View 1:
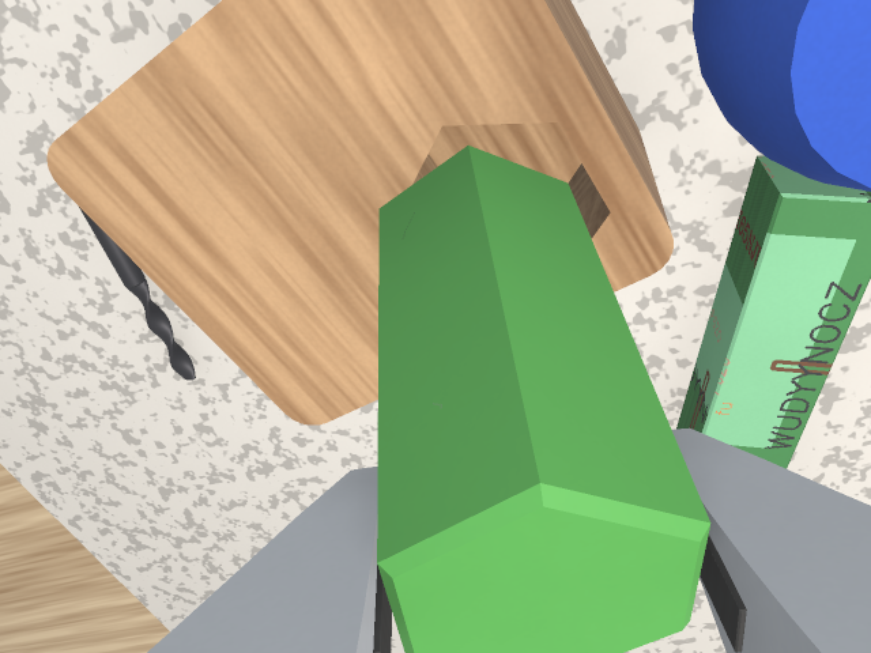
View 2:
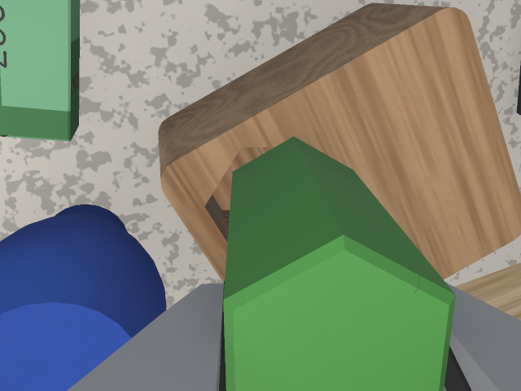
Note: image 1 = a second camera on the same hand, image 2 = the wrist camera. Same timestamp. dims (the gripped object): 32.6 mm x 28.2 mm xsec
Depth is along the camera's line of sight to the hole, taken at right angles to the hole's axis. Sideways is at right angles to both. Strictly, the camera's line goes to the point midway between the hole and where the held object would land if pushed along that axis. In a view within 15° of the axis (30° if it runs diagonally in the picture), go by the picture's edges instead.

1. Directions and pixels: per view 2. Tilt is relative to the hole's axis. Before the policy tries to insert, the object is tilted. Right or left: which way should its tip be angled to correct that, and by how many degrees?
Left, 6 degrees

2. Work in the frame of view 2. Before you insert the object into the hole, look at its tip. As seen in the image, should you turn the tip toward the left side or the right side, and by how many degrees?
The left side, 6 degrees

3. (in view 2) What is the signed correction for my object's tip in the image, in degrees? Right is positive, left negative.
-6°

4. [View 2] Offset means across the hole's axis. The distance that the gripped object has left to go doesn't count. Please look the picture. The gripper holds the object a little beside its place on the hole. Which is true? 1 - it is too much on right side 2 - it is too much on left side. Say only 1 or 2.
1

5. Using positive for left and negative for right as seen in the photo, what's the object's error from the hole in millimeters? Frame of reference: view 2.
-4 mm

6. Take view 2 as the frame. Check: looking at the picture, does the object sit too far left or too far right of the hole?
Too far right

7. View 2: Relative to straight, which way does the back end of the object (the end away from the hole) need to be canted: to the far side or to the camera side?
Far side

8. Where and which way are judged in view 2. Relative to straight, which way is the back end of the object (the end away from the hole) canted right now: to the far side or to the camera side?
Camera side
